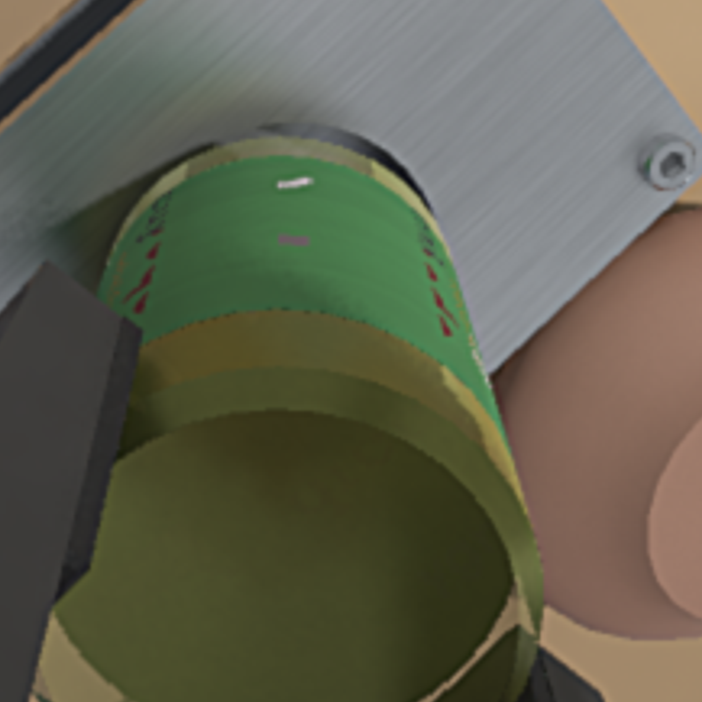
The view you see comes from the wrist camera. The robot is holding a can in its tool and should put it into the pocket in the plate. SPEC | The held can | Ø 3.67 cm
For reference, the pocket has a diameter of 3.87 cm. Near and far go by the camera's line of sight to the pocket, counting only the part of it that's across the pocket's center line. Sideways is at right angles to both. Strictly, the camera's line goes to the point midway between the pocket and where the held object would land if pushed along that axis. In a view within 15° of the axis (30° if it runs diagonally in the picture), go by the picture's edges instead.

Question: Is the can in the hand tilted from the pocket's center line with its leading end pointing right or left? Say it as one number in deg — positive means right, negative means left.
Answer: 13

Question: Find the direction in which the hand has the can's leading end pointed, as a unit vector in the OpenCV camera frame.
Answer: [-0.01, -0.25, 0.97]

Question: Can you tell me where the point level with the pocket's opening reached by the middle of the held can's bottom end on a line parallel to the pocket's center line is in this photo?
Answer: [267, 276]

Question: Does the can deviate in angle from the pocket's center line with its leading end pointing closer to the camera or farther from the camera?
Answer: farther

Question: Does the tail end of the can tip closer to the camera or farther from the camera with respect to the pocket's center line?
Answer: closer

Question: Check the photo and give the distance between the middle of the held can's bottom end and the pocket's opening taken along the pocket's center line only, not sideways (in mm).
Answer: 5

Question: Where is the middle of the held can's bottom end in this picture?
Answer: [280, 297]

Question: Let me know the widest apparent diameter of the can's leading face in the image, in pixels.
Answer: 310

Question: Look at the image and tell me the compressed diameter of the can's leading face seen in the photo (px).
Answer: 285

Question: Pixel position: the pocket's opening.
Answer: [277, 289]

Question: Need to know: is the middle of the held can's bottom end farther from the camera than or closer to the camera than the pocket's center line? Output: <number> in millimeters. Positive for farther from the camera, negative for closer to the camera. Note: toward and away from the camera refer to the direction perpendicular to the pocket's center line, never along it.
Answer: -2
